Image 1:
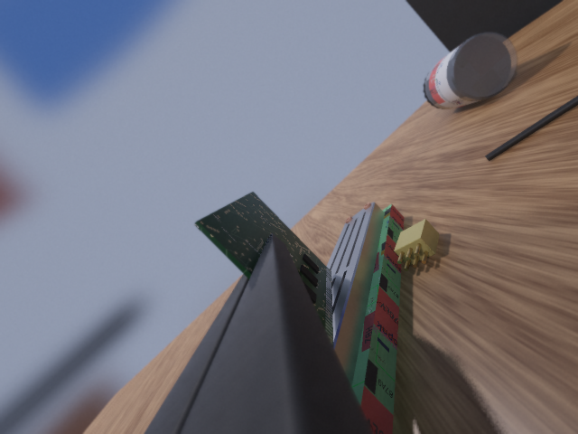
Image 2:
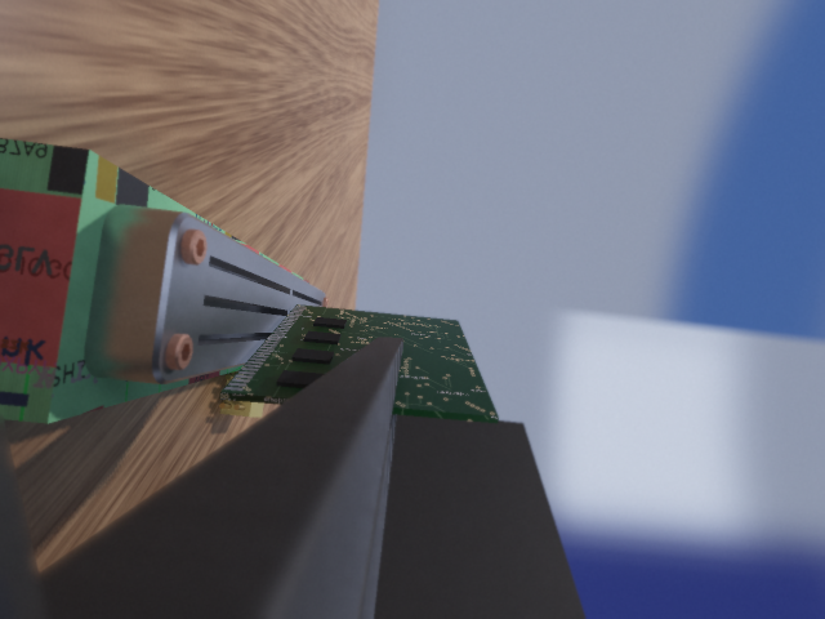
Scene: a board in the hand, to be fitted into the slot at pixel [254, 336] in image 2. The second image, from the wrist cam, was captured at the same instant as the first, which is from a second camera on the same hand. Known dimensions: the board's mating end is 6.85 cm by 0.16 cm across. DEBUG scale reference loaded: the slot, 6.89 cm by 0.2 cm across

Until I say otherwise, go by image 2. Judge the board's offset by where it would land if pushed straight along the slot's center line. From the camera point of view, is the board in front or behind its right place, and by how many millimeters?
Behind, 6.8 mm
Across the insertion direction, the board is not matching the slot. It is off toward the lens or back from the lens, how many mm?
Back from the lens, 6.8 mm.
